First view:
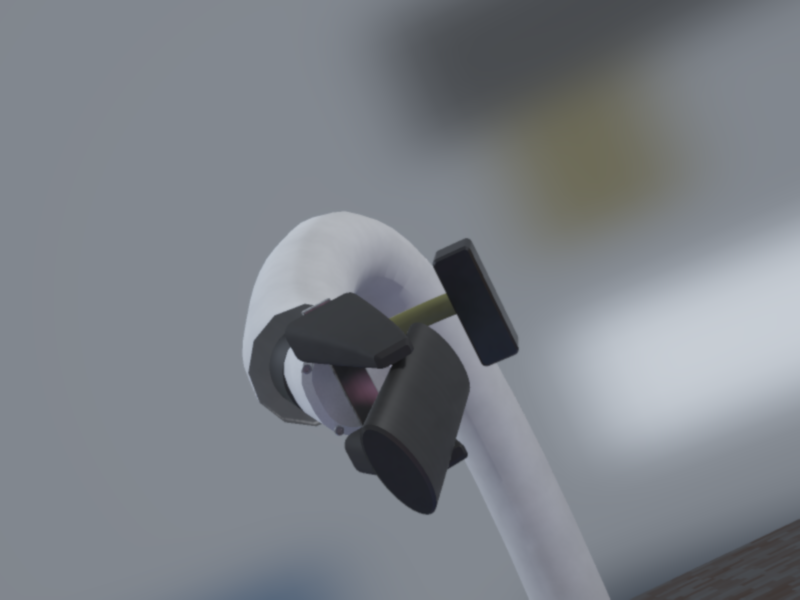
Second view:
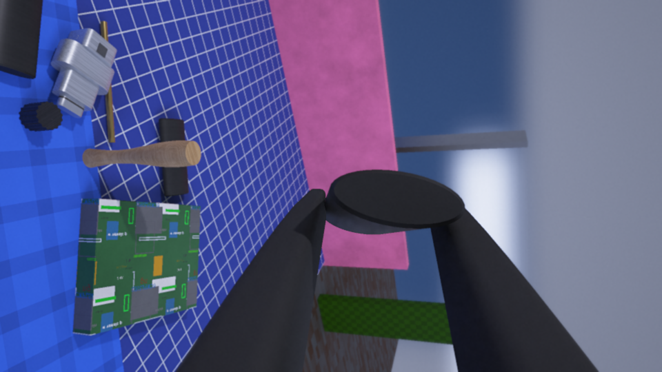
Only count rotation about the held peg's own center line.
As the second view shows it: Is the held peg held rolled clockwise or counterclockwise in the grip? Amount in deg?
Clockwise, 7 deg

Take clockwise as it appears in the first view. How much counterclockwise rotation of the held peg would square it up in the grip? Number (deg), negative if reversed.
-7

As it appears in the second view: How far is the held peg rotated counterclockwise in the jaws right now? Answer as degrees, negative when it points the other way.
-7

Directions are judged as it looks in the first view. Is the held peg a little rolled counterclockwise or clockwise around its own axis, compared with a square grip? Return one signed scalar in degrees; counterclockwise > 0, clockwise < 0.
7
